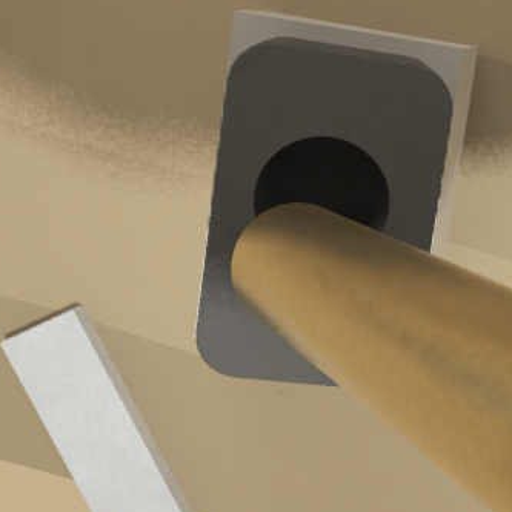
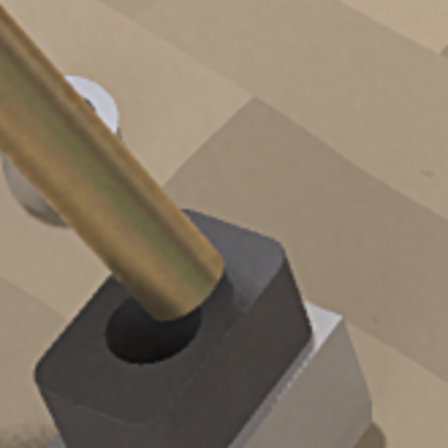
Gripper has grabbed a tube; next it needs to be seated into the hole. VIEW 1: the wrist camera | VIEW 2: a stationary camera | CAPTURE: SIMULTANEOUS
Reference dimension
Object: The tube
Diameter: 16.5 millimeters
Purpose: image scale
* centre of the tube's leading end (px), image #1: [294, 264]
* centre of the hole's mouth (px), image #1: [322, 202]
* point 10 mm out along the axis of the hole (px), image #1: [319, 218]
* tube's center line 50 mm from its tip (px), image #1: [475, 373]
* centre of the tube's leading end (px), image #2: [185, 285]
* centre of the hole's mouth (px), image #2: [153, 325]
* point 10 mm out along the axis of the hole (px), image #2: [137, 288]
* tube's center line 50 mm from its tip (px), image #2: [15, 94]
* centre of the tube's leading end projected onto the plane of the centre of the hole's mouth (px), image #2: [190, 296]
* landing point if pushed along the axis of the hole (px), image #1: [295, 258]

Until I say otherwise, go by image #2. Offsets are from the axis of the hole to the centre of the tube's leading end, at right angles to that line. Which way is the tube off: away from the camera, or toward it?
away

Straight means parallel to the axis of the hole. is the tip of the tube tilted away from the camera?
no

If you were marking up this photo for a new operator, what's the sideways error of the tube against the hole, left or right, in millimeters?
Right, 8 mm

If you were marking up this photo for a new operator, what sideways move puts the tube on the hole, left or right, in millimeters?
Left, 8 mm

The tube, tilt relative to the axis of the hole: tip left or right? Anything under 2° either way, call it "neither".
right

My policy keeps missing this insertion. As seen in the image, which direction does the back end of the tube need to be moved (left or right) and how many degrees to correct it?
Right, 17 degrees

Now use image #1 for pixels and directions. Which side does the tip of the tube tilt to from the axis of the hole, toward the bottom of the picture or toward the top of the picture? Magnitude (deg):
down, 2°

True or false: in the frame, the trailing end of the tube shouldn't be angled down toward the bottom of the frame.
False
